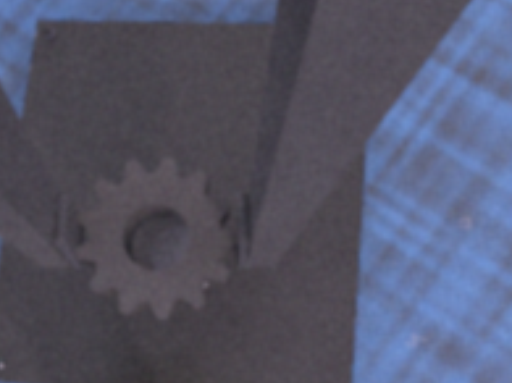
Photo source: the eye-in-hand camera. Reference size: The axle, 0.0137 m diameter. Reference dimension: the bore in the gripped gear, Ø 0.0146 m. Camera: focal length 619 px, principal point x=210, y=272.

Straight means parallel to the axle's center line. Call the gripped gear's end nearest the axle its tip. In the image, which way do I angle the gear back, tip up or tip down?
Tip down
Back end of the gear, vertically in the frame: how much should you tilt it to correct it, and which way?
6°, up
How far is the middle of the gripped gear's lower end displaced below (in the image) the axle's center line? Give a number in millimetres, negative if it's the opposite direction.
-0.2
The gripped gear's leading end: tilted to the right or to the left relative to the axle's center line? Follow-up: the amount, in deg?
left, 8°
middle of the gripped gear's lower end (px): x=161, y=246
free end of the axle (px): x=177, y=253
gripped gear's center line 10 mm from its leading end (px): x=158, y=241
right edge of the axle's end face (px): x=204, y=252
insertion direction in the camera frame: [0.13, 0.18, 0.97]
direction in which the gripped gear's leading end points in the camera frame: [0.00, 0.08, 1.00]
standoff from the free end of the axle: 6.7 mm
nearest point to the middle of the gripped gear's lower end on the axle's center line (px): x=172, y=247
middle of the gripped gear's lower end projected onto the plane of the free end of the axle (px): x=167, y=252
